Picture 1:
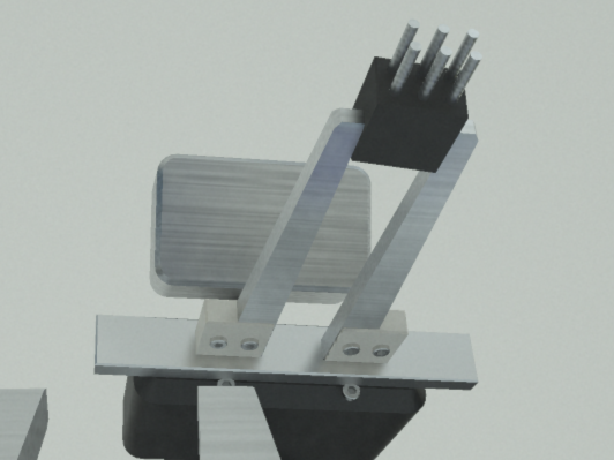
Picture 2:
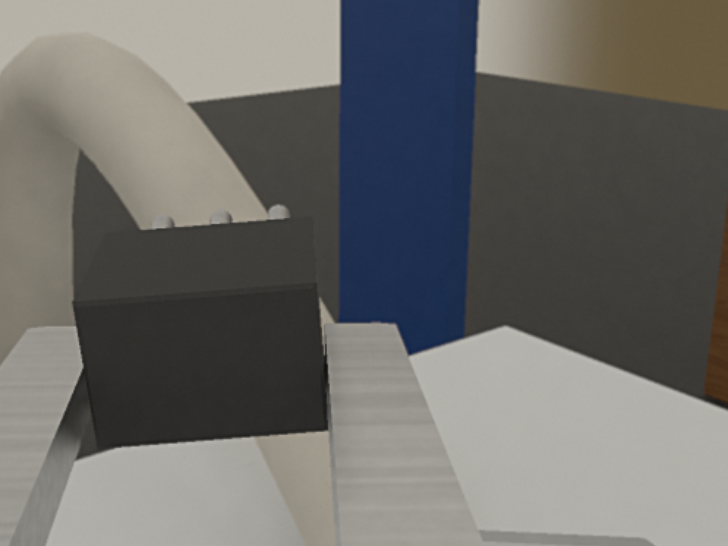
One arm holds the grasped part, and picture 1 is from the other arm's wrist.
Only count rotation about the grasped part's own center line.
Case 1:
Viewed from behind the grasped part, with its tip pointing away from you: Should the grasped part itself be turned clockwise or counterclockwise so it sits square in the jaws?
Clockwise
